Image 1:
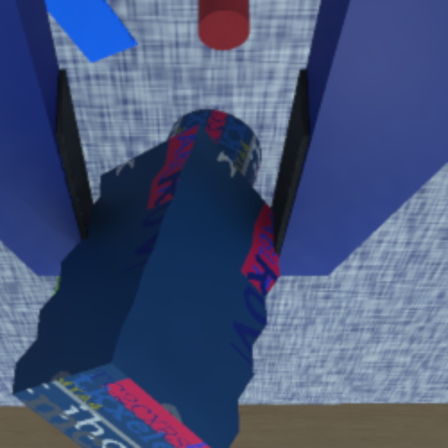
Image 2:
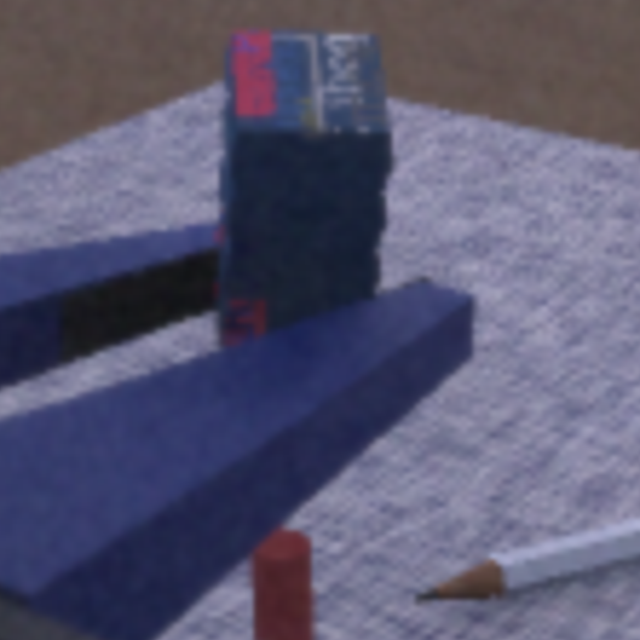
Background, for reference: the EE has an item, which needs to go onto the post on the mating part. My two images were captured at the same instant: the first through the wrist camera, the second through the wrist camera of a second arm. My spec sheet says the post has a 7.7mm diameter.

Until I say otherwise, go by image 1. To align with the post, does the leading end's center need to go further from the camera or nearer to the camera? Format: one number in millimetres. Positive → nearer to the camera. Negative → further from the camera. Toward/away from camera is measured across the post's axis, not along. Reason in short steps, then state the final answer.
Image 1: leading end at (215, 148), post at (224, 31)
Image 2: leading end at (285, 395), post at (280, 543)
Let g be the gap along the axis, d the offset away from image 1's camera, and s the offset to the right in image 1
s ≈ -1.6 mm
In image 1 it looks 14.8 mm out along the axis: 0.71 g + 0.71 d + 0.01 s = 14.8
In image 2 it looks 1.2 mm across the axis (right is positive): 0.59 d - 0.8 s = 1.2
Solving: g = 21.0 mm, d = -0.1 mm
So: -0.1
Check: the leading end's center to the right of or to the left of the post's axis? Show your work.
Leading end at (215, 148), post at (224, 31)
Gap along the axis ≈ 21.0 mm
Pushed straight on, it lands at (213, 30)
Its miss has a component of 10.7 px to the left
Scale that way ≈ 6.82 px/mm
Offset = 10.7 / 6.82 = 1.6 mm
So: left
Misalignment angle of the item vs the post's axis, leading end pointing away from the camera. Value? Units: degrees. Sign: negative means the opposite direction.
12
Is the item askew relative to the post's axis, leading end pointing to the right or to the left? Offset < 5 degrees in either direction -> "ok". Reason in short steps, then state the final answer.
Leading end at (215, 148)
30 mm back along its center line: (156, 313)
If it were straight, that would be at (218, 346)
The difference has a component of 59.4 px to the left
At about 8.21 px/mm, that's 59.4 / 8.21 = 7.2 mm
Its rear end leans asin(7.2 / 30) = 14° that way, so its leading end points to the right
So: right
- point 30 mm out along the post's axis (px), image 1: (228, 203)
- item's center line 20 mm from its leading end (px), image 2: (294, 267)
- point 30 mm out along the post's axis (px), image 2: (273, 323)
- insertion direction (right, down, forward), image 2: [-0.02, 0.89, 0.45]
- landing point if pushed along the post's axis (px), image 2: (290, 547)
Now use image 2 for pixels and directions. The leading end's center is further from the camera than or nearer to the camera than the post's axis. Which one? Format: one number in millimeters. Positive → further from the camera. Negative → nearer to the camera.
-1.0
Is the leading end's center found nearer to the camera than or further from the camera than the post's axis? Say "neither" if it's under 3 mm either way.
neither
